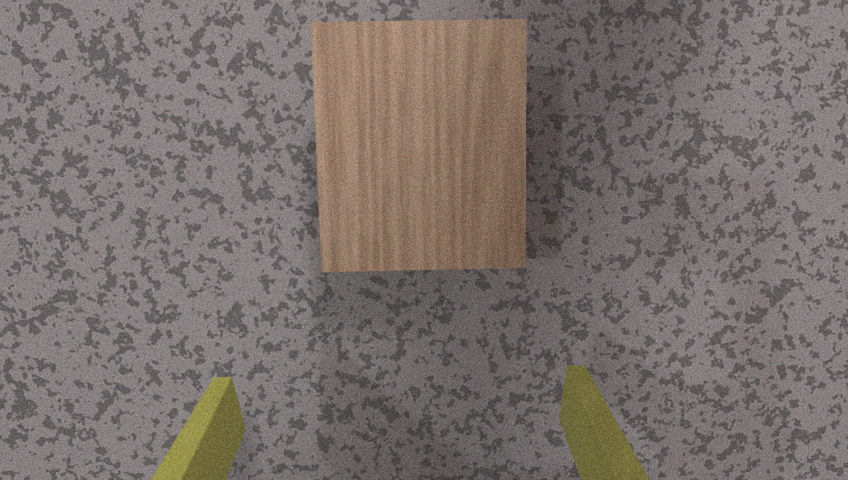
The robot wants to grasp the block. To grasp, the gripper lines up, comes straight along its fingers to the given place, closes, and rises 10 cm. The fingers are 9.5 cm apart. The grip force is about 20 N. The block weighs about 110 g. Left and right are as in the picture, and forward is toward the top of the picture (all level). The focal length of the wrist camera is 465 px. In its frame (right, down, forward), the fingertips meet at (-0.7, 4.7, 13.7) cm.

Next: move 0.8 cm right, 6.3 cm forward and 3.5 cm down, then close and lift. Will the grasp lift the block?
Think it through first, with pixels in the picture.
Open fingertips: (292, 188) and (559, 180)
Their height above the table: 1.0 cm
Way in: clear.
The fingers overlap it by 4.3 cm from their tips.
Width at the pads: 5.7 cm
Once gripped, the pads press on it head-on.
Weight: about 110 g
Center of mass: (420, 155)
The pads can hold that.
Answer: Yes

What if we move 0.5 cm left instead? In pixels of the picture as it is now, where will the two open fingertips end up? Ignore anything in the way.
(221, 404) and (545, 393)

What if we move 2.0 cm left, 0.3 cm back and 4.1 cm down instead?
(228, 363) and (477, 355)

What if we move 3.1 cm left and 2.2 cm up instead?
(78, 445) and (465, 432)
